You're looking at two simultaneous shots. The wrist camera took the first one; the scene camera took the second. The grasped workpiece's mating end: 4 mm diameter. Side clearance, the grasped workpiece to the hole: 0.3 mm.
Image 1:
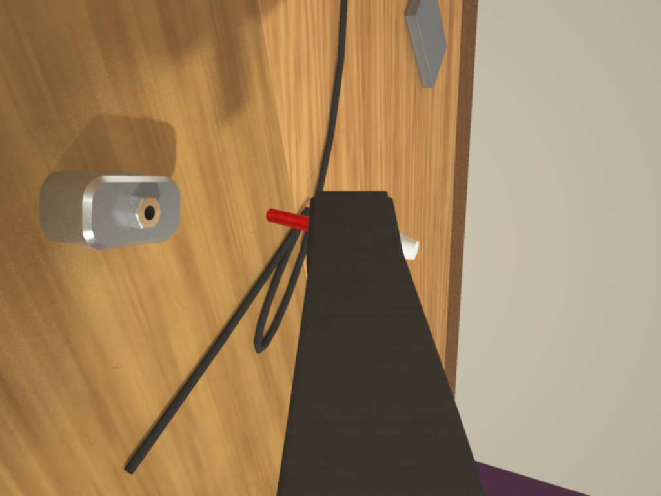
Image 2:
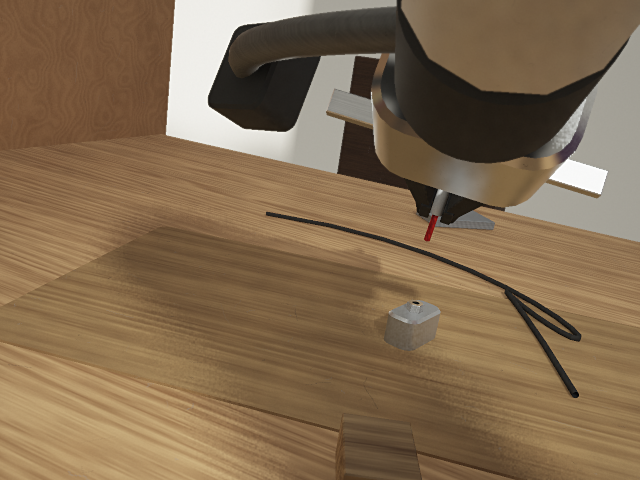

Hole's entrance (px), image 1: (149, 212)
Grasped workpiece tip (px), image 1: (268, 214)
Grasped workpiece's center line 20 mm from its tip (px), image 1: (332, 230)
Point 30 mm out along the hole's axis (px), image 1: (228, 224)
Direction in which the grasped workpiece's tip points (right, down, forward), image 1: [-0.91, -0.23, 0.35]
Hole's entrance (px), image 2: (415, 302)
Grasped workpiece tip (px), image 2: (426, 240)
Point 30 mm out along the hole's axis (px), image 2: (424, 259)
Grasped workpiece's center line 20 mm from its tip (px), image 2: (436, 211)
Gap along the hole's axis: 40.2 mm
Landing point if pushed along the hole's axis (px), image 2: (414, 299)
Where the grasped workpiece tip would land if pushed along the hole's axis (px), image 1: (161, 200)
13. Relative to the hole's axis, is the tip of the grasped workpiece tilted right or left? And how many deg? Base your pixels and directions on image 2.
7 deg left
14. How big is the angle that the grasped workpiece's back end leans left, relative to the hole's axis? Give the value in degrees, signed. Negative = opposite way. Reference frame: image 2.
-7
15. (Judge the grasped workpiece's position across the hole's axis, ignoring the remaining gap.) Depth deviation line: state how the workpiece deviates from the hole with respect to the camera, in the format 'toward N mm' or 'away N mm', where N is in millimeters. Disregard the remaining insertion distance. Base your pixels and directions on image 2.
away 6.1 mm
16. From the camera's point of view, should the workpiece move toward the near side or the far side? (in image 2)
Toward the near side.
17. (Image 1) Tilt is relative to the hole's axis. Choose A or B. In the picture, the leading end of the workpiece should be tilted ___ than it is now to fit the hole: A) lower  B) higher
A
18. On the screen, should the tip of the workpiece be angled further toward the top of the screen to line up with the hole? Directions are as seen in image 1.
No
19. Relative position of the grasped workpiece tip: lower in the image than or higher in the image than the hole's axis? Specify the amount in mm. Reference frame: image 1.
4.4 mm higher
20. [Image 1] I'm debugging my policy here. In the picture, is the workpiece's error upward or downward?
Upward
